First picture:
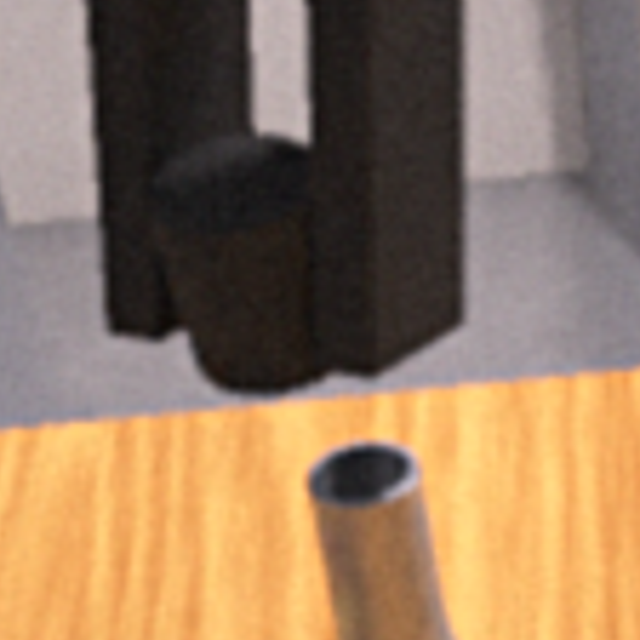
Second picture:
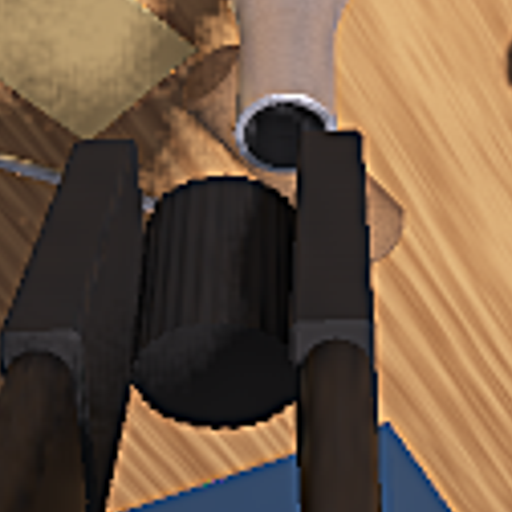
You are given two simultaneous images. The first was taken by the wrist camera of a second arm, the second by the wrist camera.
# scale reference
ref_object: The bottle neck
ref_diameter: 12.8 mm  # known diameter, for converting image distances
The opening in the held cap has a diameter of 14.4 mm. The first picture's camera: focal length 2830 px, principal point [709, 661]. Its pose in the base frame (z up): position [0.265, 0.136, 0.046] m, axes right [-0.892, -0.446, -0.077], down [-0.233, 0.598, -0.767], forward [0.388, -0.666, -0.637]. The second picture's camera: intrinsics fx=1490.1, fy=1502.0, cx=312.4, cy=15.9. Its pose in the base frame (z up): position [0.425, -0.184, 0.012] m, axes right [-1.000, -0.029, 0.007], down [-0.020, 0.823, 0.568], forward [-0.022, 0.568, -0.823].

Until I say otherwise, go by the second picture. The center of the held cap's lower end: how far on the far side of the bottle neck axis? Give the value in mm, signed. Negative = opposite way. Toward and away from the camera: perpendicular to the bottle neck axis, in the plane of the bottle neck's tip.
1.3
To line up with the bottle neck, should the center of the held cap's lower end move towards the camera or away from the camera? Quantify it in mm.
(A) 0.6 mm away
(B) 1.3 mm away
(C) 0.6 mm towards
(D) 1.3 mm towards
D
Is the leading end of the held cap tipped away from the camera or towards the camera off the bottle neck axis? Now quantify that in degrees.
towards, 4.9°
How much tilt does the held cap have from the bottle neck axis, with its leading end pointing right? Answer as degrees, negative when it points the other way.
-0.5
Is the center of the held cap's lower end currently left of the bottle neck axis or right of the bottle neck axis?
left
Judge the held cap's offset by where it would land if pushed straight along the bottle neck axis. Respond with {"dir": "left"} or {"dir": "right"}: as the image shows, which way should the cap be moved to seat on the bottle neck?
{"dir": "right"}
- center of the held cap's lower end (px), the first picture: [278, 344]
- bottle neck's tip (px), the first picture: [362, 471]
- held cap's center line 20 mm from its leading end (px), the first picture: [237, 189]
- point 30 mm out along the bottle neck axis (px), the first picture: [317, 235]
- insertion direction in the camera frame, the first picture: [0.08, 0.77, 0.64]
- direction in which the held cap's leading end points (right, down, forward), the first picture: [0.11, 0.71, 0.69]
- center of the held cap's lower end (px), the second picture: [224, 230]
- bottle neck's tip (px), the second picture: [285, 136]
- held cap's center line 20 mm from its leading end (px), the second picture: [218, 372]
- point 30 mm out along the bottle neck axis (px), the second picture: [283, 313]
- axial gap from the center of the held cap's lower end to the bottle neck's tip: 15.8 mm
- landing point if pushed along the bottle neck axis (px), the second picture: [230, 142]
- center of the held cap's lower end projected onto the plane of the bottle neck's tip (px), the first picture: [303, 464]
